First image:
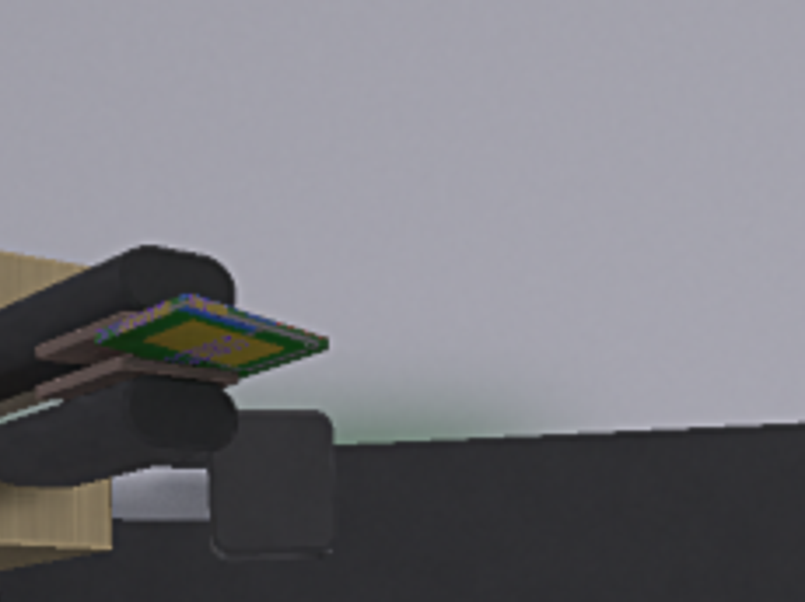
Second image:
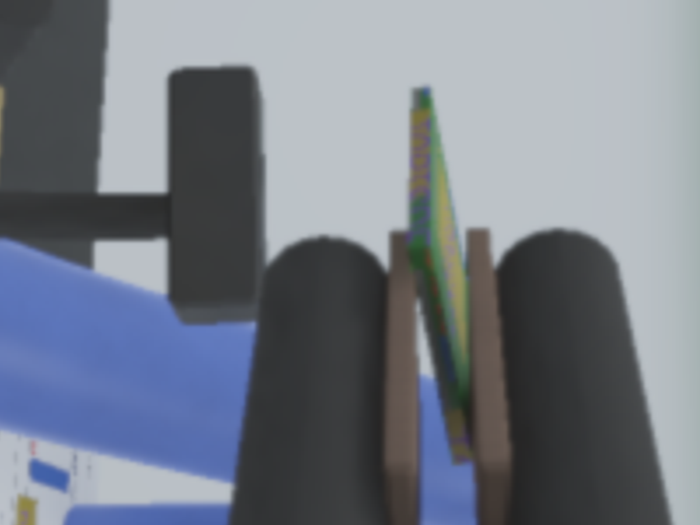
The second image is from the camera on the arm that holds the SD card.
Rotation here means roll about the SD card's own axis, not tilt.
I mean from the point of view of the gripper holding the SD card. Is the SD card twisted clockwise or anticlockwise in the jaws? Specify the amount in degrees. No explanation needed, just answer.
anticlockwise, 8°
